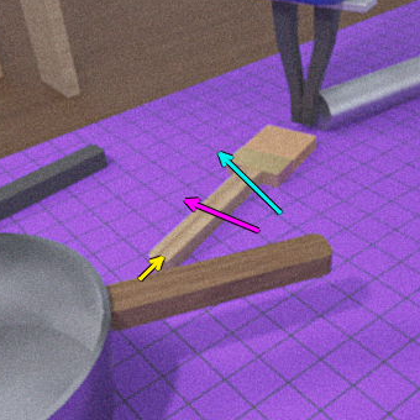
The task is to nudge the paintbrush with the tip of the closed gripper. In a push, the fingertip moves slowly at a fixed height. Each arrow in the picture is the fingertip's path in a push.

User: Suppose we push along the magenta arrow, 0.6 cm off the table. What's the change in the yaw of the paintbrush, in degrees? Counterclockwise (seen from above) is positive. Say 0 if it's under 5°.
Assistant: -26
